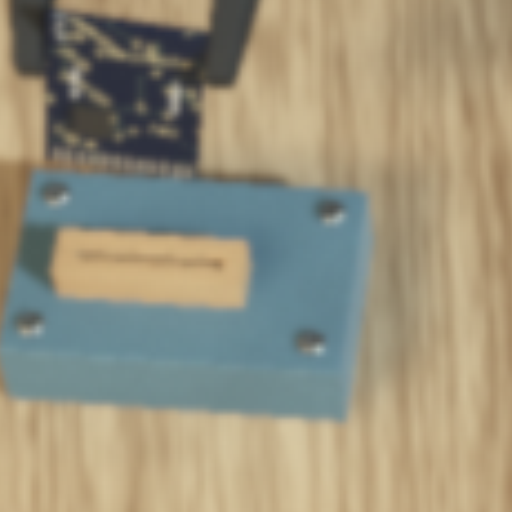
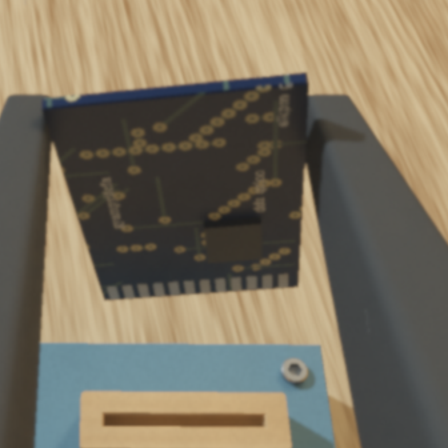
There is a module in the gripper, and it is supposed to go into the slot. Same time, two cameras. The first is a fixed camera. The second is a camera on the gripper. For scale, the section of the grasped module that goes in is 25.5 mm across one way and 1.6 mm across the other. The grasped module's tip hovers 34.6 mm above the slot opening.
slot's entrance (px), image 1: [149, 257]
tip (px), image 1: [121, 166]
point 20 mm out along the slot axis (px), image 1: [135, 192]
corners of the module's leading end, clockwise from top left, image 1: [45, 152], [198, 173], [196, 181], [44, 159]
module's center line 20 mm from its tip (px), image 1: [124, 97]
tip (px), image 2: [199, 289]
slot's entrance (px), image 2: [184, 420]
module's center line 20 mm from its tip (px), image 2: [188, 206]
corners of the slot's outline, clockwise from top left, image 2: [103, 413], [264, 414], [266, 427], [103, 425]
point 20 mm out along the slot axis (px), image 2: [193, 368]
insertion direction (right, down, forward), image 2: [0.00, 0.59, 0.81]
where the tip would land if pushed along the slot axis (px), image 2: [182, 391]
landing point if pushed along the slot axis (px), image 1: [145, 280]
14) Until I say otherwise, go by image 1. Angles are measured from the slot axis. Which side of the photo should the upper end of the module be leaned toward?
The left.
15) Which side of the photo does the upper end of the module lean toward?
The right.
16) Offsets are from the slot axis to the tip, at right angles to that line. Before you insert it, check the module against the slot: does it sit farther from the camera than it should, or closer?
Closer
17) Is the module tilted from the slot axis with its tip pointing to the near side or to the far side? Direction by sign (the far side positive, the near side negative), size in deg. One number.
2
